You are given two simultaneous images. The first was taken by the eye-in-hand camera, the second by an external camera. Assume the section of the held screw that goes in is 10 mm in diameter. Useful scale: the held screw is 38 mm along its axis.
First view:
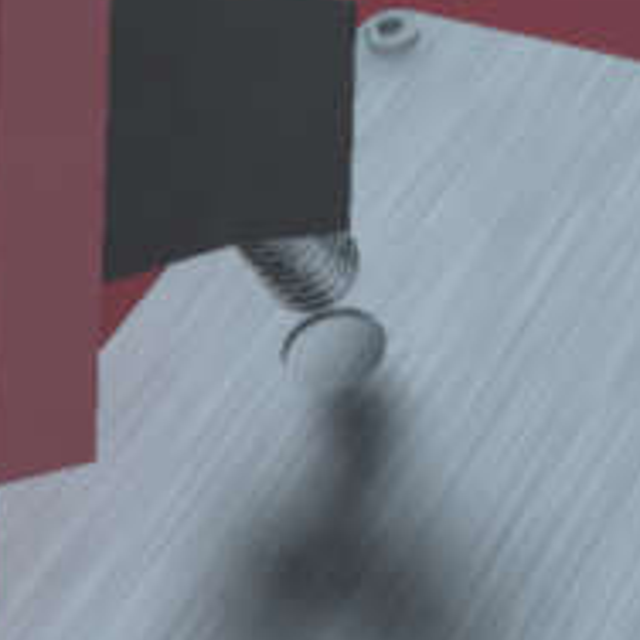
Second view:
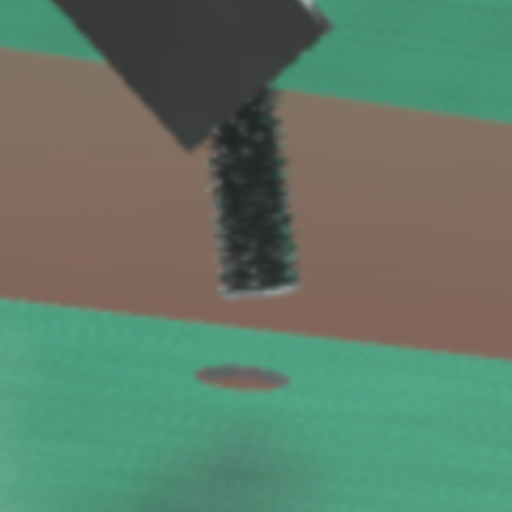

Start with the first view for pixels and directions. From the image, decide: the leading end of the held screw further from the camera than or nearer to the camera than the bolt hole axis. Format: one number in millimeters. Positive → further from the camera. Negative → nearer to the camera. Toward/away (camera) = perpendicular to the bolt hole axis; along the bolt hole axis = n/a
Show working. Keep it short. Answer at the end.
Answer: The first view: tip at [316, 273], bolt hole at [333, 348]
The second view: tip at [260, 292], bolt hole at [242, 377]
Let g be the gap along the axis, d the offset away from the first view's camera, and s the offset to the right in the first view
s ≈ 0.8 mm
In the first view it looks 7.5 mm out along the axis: 0.66 g + 0.75 d = 7.5
In the second view it looks 9.8 mm out along the axis: 0.97 g + 0.14 d - 0.21 s = 9.8
Solving: g = 10.1 mm, d = 1.1 mm
So: 1.1
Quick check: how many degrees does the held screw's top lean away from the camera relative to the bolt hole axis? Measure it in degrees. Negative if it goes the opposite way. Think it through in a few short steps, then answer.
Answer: If it were straight, the held screw would be seen about 44° from end-on
It's seen about 41° from end-on
Its top leans 44 - 41 = 3° nearer to the camera, so its tip points further from the camera
So: -3
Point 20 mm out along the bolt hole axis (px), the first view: [287, 214]
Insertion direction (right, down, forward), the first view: [0.26, 0.71, 0.66]
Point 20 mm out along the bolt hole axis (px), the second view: [254, 205]
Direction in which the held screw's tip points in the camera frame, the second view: [0.10, 0.99, 0.14]
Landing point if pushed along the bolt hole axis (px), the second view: [254, 378]
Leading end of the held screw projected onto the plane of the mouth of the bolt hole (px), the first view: [338, 339]
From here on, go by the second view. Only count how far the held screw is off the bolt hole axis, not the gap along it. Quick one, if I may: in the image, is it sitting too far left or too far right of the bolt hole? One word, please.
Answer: right
